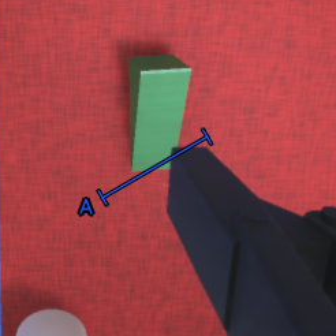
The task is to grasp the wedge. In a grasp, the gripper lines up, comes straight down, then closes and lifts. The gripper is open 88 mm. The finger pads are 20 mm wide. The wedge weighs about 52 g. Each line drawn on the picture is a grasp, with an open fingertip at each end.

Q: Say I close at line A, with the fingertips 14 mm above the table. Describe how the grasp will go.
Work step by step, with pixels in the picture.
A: Open fingertips: (102, 197) and (207, 136)
Way in: clear.
The fingers overlap it by 1 mm from their tips.
They only catch its edge, so the first finger pushes it aside.
Answer: A finger catches its edge, and pushes it aside.
